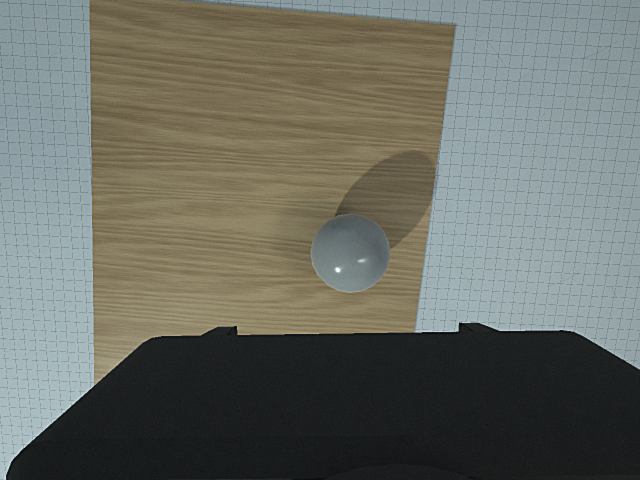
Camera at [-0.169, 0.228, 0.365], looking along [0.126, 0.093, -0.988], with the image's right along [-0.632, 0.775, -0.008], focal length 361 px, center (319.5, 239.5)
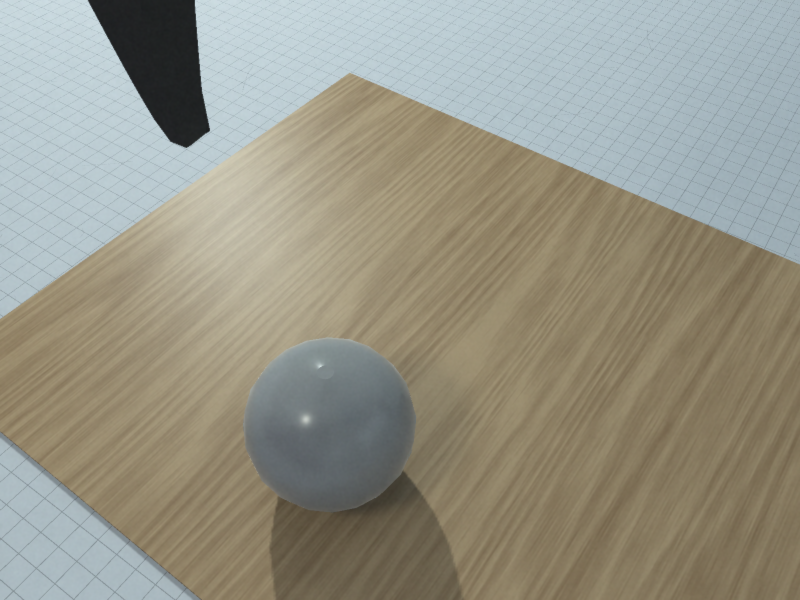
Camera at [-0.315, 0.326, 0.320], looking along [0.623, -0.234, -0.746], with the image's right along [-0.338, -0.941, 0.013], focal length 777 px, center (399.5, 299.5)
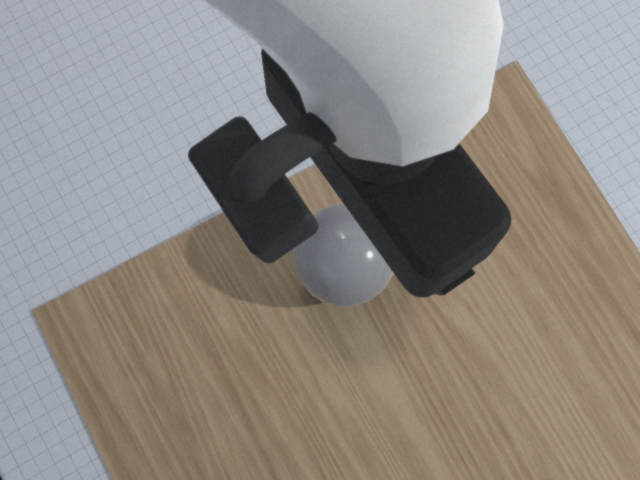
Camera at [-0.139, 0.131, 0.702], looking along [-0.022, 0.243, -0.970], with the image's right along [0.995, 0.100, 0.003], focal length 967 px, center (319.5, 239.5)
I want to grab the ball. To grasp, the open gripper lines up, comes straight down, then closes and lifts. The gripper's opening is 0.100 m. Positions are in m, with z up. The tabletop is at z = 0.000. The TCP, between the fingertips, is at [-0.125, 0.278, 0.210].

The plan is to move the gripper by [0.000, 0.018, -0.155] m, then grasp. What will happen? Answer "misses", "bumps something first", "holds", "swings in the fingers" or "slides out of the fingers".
slides out of the fingers
